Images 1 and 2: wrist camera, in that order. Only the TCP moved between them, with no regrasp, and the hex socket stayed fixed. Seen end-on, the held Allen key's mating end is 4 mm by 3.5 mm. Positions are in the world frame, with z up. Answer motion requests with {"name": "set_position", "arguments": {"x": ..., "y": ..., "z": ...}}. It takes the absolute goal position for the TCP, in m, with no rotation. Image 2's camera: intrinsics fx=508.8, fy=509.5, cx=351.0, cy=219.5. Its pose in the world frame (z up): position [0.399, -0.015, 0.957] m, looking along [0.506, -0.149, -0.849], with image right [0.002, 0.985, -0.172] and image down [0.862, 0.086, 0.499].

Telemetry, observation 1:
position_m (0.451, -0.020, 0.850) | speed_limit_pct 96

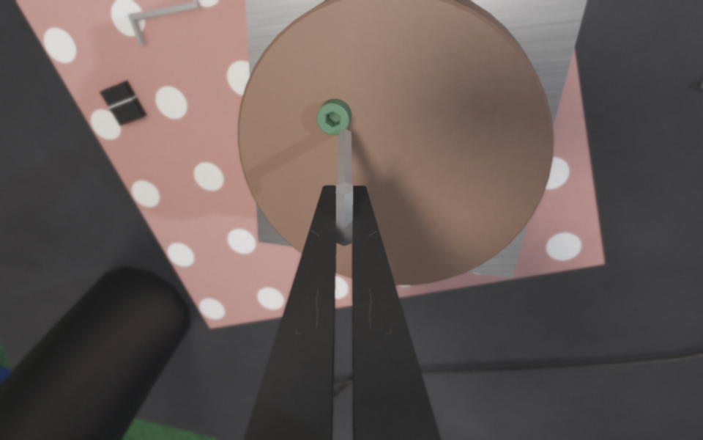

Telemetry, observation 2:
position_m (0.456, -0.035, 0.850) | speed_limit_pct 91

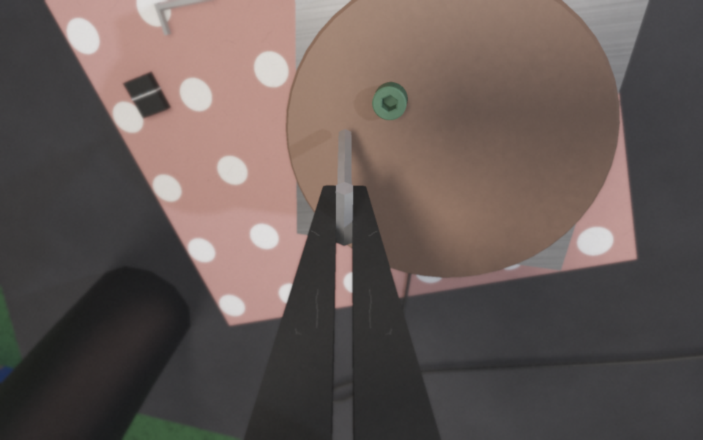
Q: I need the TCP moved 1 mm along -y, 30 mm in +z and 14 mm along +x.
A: {"name": "set_position", "arguments": {"x": 0.470, "y": -0.036, "z": 0.880}}
